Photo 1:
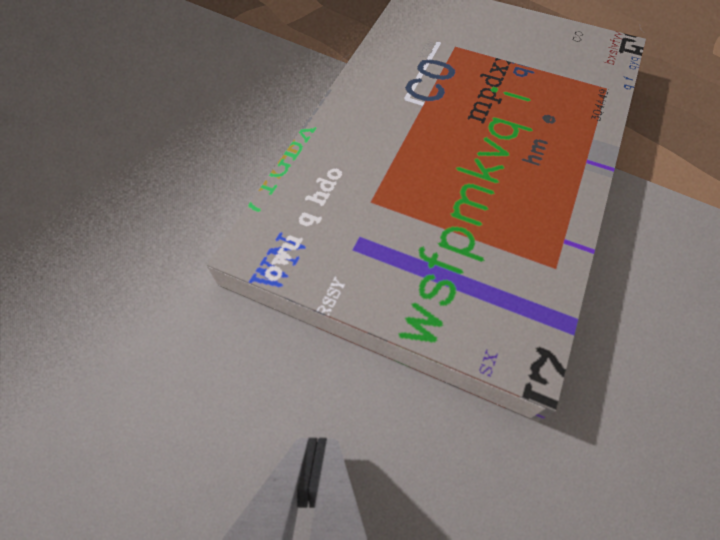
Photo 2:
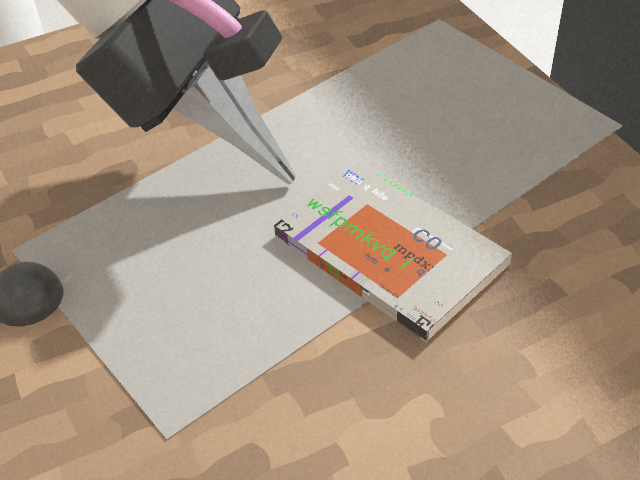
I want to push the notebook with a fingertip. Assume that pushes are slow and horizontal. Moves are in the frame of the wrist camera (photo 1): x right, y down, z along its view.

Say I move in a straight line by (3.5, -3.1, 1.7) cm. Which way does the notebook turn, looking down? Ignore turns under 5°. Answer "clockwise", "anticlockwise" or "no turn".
anticlockwise
